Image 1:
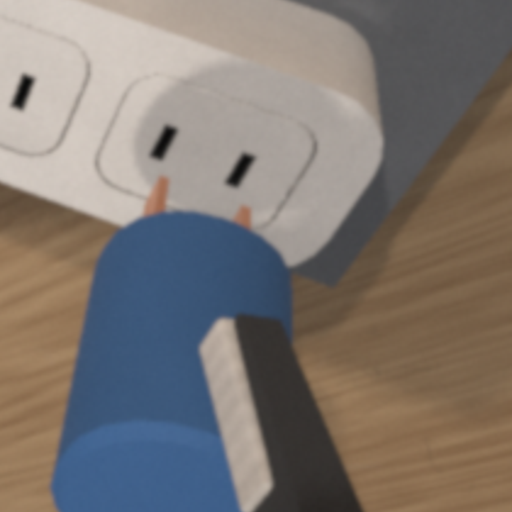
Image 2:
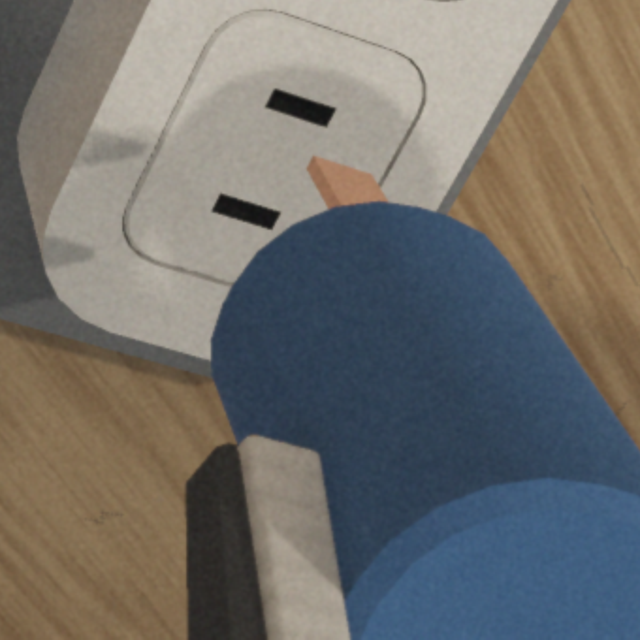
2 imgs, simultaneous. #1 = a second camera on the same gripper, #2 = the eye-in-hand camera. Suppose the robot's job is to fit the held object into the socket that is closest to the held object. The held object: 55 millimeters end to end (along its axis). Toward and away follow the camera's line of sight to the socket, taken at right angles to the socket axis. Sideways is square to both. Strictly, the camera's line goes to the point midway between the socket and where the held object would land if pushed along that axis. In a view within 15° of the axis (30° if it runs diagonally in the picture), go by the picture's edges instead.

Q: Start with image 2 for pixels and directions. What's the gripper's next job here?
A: It's lined up and straight, so slide it straight in.
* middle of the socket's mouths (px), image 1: (201, 156)
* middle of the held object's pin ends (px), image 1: (197, 204)
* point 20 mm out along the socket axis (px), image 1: (193, 239)
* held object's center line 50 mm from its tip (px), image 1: (170, 478)
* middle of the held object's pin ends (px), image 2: (307, 224)
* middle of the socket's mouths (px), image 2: (273, 160)
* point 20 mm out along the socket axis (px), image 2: (327, 267)
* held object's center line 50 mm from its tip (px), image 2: (503, 598)
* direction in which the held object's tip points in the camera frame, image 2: [-0.12, -0.44, 0.89]
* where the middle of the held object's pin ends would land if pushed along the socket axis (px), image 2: (275, 161)
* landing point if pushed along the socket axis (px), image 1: (202, 155)
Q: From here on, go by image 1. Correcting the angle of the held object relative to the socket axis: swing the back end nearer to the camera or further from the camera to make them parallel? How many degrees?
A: 0°
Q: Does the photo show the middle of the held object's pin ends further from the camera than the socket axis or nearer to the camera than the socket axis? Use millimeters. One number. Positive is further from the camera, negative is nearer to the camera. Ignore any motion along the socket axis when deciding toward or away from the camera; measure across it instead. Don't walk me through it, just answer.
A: 0
